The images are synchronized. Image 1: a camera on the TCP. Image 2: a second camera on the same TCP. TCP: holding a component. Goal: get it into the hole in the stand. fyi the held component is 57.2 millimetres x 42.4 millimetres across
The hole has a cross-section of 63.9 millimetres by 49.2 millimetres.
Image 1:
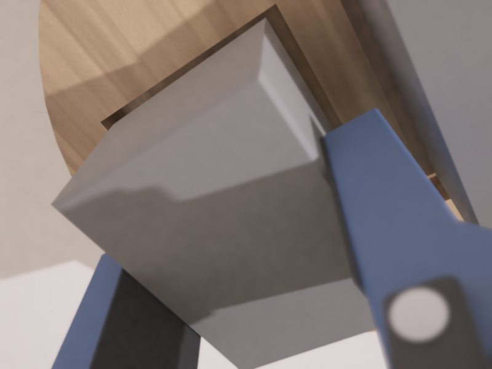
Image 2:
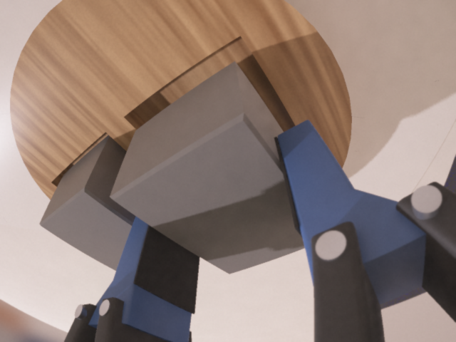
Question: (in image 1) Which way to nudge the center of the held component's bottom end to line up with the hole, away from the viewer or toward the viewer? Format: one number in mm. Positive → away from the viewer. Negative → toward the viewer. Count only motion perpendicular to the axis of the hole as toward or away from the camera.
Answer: 2.6
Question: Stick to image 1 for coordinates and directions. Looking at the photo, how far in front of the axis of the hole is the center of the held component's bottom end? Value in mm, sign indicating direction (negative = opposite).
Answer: 2.6
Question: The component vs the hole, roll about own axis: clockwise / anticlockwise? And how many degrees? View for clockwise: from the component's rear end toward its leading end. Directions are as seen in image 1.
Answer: 1.3° anticlockwise
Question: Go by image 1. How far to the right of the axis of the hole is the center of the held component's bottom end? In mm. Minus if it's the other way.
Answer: -0.2
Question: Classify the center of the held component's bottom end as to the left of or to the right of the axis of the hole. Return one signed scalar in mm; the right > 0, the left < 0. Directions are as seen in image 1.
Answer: -0.2
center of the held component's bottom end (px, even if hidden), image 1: (255, 169)
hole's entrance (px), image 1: (256, 174)
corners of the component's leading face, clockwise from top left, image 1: (119, 124), (264, 23), (379, 211), (250, 267)
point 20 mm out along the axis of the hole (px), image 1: (252, 224)
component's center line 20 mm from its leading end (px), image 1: (251, 220)
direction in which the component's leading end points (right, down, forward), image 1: [0.06, -0.57, 0.82]
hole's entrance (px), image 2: (229, 143)
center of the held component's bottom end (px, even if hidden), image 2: (229, 151)
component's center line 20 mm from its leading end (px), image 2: (232, 191)
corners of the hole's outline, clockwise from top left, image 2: (123, 117), (240, 35), (317, 167), (222, 210)
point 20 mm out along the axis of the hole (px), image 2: (231, 180)
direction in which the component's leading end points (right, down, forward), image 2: [-0.03, -0.68, 0.73]
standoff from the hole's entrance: 2.0 mm
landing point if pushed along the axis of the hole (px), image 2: (229, 148)
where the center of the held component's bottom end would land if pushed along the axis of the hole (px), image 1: (256, 165)
